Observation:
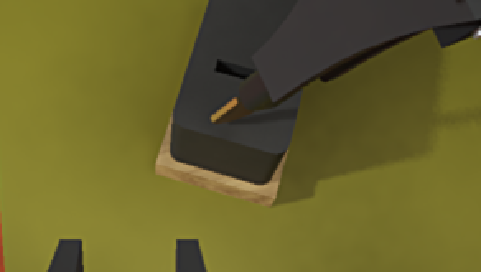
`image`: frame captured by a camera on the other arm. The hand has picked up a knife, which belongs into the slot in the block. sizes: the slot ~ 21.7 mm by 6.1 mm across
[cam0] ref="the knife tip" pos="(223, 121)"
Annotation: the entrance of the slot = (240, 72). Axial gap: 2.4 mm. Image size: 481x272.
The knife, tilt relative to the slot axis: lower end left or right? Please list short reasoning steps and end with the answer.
Lower end at (223, 121)
30 mm back along its center line: (255, 97)
If it were straight, that would be at (231, 89)
The difference has a component of 24.8 px right
At about 2.68 px/mm, that's 24.8 / 2.68 = 9.3 mm
Its rear end leans asin(9.3 / 30) = 18° that way, so its lower end points left
=> Left
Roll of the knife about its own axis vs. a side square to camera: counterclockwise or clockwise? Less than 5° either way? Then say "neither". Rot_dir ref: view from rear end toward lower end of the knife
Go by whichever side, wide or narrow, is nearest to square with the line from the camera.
Clockwise
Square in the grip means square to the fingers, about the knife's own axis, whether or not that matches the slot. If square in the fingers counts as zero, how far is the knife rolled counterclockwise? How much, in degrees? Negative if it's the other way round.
-8
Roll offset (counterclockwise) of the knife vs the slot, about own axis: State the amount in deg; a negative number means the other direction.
35
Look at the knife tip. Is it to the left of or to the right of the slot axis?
Left
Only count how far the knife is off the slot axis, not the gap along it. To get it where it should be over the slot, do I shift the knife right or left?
right
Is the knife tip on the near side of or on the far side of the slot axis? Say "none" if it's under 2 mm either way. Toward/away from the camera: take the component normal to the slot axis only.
Near side
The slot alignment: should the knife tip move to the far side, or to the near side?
Far side
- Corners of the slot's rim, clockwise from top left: (217, 59), (266, 73), (263, 85), (214, 71)
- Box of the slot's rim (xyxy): [214, 59, 266, 85]
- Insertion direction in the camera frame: [-0.01, 0.33, 0.94]
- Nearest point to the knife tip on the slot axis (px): (241, 69)
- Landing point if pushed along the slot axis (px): (222, 124)
